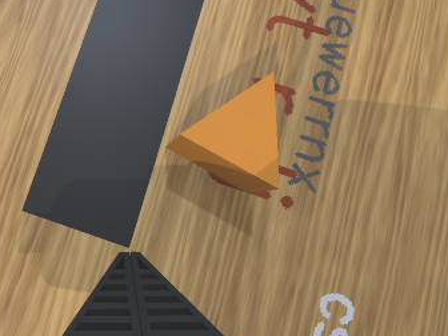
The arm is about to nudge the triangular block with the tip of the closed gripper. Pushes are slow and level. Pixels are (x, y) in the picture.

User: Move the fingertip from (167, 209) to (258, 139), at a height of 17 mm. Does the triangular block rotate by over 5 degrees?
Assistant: Yes
